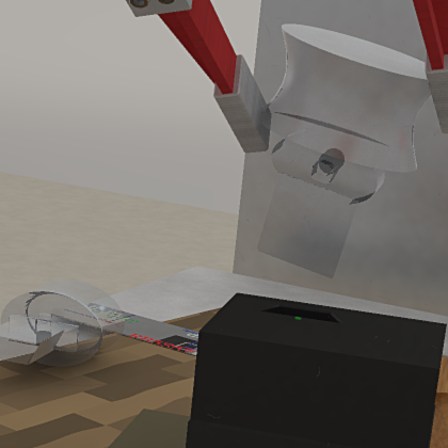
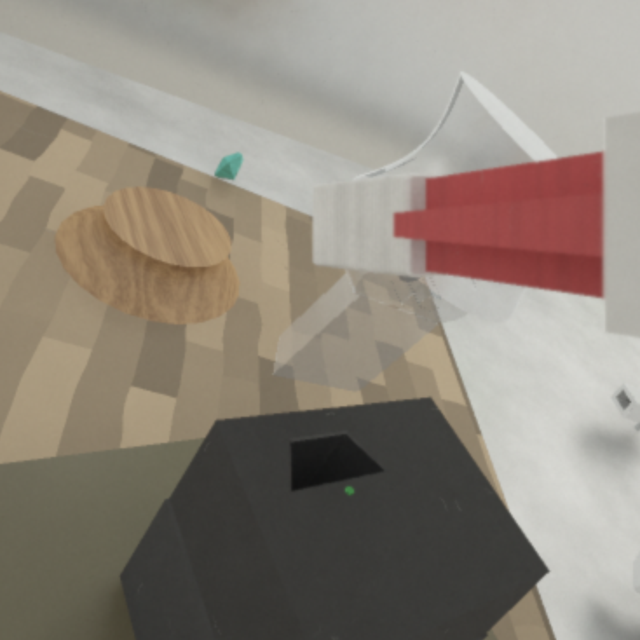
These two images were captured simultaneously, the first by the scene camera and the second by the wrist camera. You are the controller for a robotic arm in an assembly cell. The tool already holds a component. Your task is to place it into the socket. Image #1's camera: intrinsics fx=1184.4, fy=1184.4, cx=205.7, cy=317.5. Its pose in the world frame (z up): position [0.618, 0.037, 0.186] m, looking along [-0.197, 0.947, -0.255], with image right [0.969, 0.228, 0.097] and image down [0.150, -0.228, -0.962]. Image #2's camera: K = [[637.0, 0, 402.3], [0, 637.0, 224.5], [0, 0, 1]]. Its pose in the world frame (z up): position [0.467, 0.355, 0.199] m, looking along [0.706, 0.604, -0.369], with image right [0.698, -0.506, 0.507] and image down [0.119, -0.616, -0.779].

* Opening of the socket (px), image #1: (302,312)
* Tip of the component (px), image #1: (298,259)
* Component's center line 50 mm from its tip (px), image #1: (341,124)
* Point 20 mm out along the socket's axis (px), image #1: (309,254)
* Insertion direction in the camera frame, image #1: [-0.10, 0.96, 0.26]
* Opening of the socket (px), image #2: (331,457)
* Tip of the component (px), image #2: (309,364)
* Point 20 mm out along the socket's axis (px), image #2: (371,401)
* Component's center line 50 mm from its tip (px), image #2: (457,232)
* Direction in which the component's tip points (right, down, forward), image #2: [-0.70, 0.65, 0.31]
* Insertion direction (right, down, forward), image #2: [-0.51, 0.78, 0.37]
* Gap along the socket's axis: 14.2 mm
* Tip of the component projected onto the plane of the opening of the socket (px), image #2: (284,403)
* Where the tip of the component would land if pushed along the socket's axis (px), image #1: (294,299)

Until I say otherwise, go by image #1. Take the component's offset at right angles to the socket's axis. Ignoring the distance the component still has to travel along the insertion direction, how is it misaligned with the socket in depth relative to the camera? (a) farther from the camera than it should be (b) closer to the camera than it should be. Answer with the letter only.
a

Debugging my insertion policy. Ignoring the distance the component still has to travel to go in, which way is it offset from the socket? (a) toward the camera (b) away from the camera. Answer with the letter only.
b

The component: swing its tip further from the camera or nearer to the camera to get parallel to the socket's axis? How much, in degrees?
Nearer, 10°

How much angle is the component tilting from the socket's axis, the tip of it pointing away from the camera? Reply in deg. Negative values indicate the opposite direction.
10

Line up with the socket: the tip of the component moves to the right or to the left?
Right

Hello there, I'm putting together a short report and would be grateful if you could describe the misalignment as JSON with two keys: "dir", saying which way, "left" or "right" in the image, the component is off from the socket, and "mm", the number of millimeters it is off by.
{"dir": "left", "mm": 3.3}

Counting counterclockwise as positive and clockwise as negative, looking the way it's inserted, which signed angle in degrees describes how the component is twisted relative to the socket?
-5°

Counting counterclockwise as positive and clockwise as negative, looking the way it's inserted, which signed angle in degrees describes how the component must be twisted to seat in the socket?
5°

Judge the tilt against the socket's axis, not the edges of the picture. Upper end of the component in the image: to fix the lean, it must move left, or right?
left

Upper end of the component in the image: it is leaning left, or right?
right
